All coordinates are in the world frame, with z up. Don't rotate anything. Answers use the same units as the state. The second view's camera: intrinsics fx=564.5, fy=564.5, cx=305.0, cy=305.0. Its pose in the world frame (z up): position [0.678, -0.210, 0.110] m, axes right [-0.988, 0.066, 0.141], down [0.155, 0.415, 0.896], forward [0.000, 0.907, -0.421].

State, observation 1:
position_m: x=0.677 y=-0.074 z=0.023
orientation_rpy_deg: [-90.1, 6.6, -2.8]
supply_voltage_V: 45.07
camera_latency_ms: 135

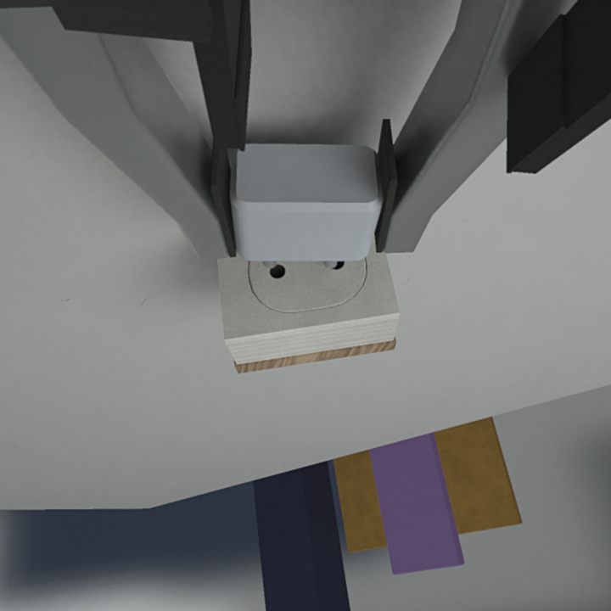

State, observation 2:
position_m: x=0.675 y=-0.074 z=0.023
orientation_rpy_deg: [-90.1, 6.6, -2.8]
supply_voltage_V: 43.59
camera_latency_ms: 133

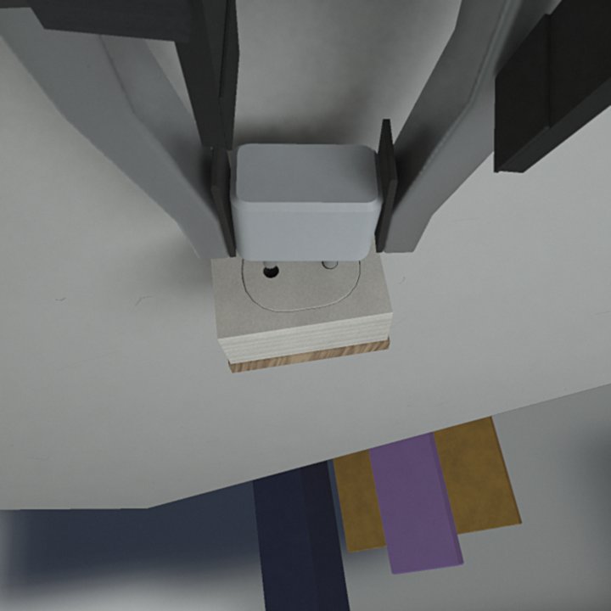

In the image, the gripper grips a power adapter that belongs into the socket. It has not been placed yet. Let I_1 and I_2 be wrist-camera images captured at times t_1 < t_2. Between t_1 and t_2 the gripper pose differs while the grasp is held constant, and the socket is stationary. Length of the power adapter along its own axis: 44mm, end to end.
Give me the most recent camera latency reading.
133 ms
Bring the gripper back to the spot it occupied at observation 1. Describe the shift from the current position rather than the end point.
x=0.002 y=0.000 z=0.000
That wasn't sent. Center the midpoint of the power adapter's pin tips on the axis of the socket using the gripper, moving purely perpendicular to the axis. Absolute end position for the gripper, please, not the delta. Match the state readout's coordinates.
x=0.675 y=-0.074 z=0.023
